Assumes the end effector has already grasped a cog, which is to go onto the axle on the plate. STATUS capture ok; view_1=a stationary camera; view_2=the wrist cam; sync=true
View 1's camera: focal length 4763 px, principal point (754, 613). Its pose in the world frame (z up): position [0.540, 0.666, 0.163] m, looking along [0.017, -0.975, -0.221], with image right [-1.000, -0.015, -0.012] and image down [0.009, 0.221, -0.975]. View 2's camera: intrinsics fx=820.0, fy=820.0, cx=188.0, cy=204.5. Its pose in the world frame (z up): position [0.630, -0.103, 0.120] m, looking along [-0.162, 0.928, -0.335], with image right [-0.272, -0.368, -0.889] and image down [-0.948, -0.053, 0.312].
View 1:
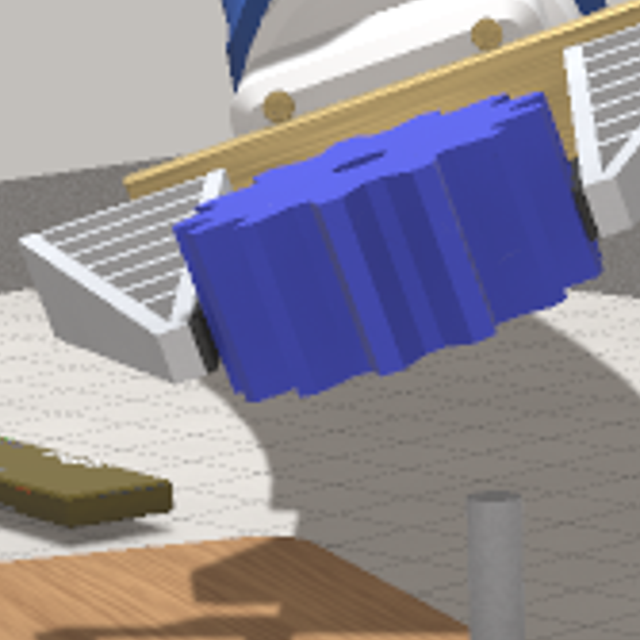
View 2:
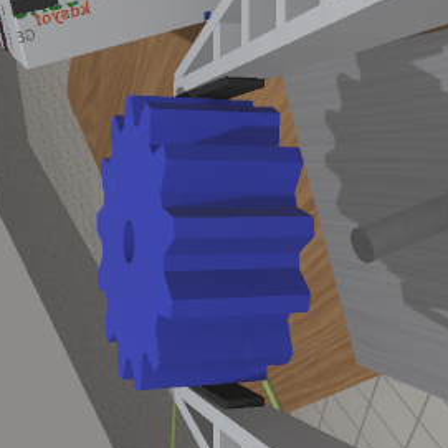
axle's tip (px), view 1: (494, 496)
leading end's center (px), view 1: (420, 327)
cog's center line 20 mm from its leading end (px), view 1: (369, 187)
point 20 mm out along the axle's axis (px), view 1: (490, 349)
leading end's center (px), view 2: (249, 239)
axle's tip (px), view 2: (361, 245)
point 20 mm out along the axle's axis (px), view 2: (277, 279)
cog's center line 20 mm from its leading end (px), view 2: (148, 241)
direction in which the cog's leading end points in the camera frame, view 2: [0.94, 0.00, 0.33]
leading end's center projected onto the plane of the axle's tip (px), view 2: (349, 201)
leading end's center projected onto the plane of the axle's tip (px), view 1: (425, 497)

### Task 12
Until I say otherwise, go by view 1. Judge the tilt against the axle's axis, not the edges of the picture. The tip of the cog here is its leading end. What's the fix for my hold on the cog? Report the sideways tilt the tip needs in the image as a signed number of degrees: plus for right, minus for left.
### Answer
-18°

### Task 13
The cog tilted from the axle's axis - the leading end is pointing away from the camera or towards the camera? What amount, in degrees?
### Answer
away, 1 deg

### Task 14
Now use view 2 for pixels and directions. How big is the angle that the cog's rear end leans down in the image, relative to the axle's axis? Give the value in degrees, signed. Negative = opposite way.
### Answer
-18

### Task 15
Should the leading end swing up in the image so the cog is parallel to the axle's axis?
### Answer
yes
